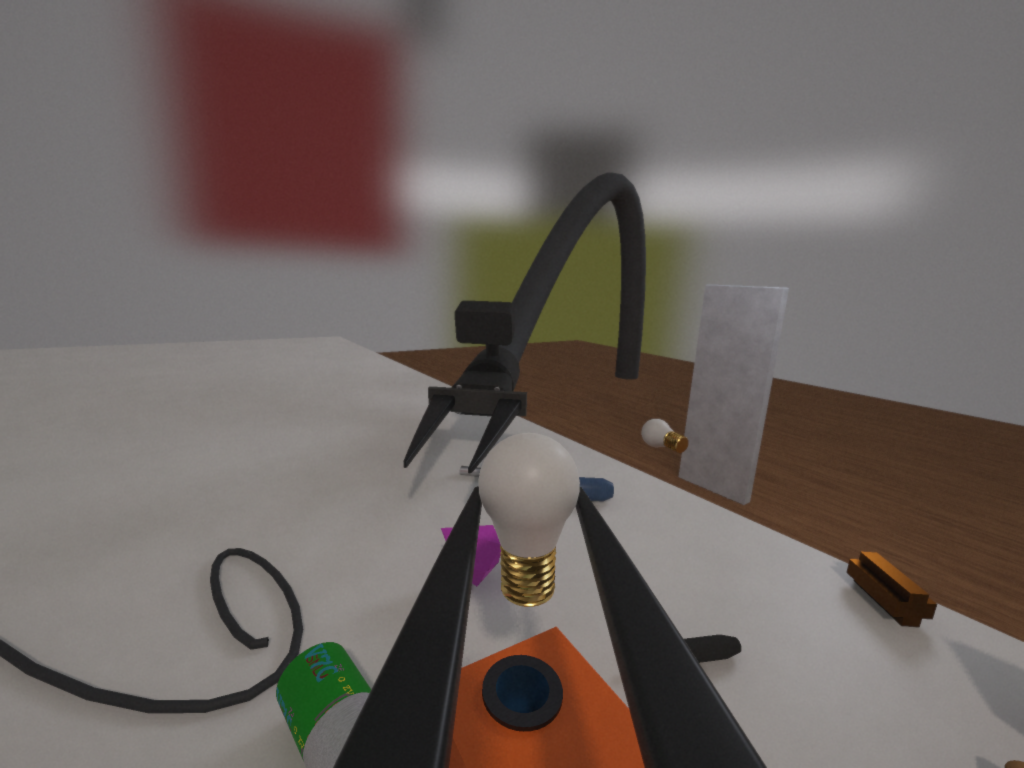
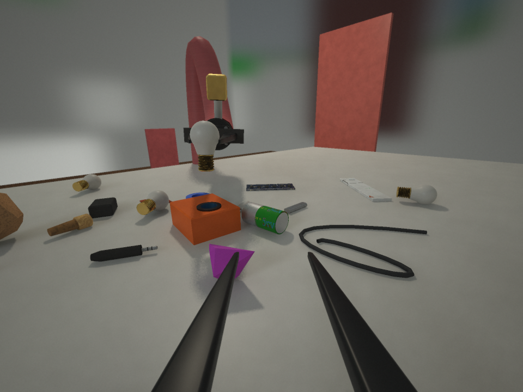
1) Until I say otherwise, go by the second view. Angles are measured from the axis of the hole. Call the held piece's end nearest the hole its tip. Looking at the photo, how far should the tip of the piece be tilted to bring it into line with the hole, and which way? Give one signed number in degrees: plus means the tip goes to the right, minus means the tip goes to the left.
3°
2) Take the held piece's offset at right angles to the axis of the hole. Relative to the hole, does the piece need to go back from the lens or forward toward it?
Forward toward the lens, 1.7 mm.
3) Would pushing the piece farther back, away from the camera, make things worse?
Yes
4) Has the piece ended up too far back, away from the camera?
Yes
